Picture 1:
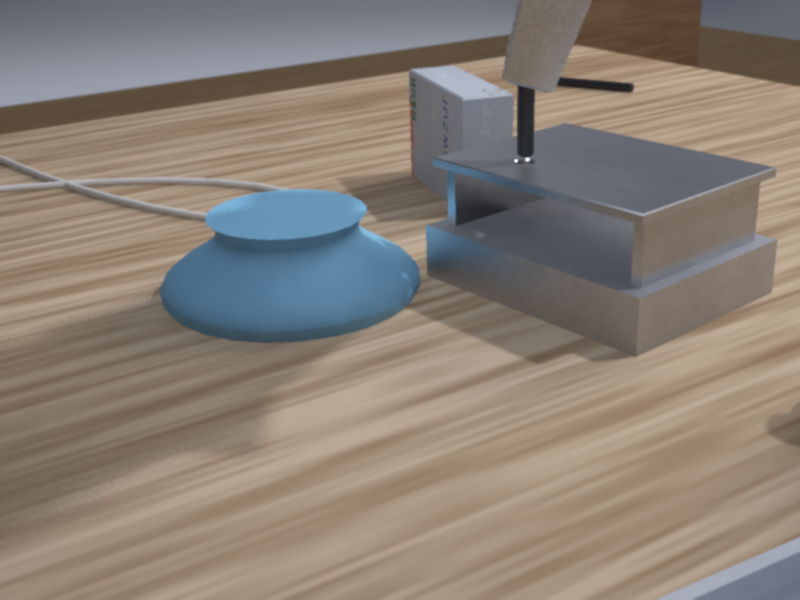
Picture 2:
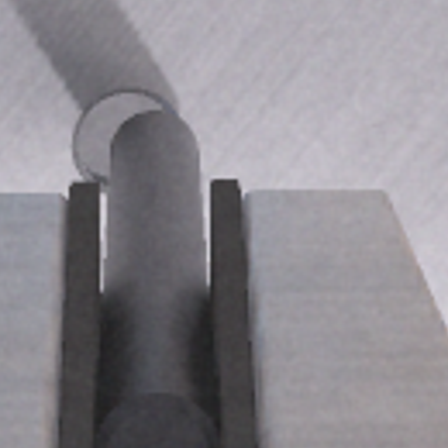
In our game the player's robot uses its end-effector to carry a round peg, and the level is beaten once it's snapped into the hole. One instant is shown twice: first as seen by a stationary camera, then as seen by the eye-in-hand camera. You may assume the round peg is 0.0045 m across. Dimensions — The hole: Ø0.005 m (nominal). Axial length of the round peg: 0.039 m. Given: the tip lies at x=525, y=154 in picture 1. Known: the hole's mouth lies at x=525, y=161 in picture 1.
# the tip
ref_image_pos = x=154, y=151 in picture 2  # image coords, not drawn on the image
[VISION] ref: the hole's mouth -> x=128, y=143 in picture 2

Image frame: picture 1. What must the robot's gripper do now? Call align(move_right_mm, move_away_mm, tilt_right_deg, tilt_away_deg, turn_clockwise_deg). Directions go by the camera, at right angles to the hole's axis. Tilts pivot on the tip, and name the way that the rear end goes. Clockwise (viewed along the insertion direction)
align(-0.1, -1.0, 0, 11, 0)
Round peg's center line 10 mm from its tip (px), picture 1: x=525, y=119
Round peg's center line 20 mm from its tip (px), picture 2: x=156, y=281
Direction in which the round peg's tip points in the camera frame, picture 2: [0.00, -0.22, 0.98]
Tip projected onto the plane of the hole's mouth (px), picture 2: x=148, y=142
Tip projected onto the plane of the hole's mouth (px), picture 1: x=525, y=160
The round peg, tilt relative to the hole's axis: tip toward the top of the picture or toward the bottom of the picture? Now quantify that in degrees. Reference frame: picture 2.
0°
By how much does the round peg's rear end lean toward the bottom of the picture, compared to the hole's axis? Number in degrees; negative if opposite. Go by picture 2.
0
